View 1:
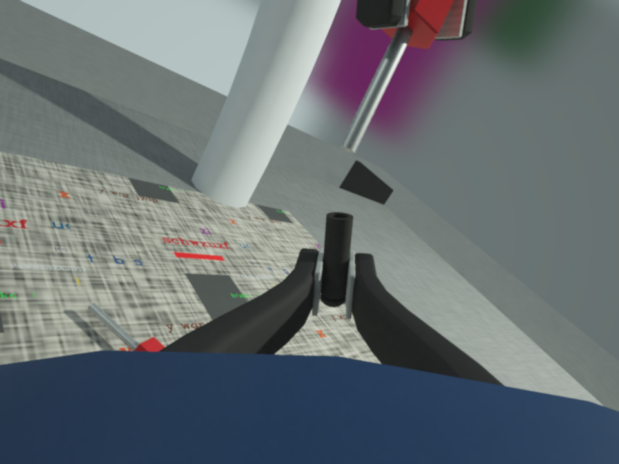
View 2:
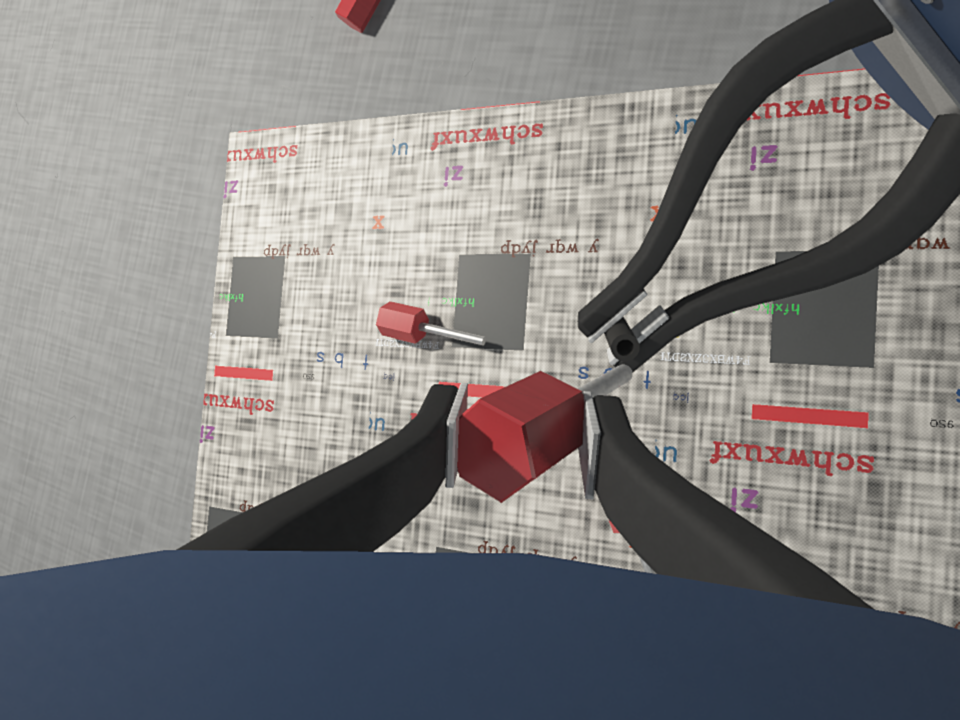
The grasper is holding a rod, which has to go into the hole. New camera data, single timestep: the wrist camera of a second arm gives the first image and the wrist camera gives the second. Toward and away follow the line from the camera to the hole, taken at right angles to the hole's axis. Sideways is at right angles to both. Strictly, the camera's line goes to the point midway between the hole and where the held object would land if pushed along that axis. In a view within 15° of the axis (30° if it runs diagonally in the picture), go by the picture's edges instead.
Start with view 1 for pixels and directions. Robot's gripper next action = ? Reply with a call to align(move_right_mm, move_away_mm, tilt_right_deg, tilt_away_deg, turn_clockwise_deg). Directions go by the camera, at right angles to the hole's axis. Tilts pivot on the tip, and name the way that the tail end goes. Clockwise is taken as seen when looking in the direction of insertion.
align(-0.5, -2.9, -21, -22, 0)
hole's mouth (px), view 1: (339, 215)
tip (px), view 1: (347, 149)
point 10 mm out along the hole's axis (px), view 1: (342, 181)
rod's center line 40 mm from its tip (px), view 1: (409, 21)
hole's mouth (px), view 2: (625, 347)
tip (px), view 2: (623, 373)
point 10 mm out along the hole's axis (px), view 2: (630, 357)
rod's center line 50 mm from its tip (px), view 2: (518, 435)
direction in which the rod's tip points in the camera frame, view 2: [0.57, -0.21, 0.80]
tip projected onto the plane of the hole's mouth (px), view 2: (615, 353)
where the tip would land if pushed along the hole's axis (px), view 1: (341, 213)
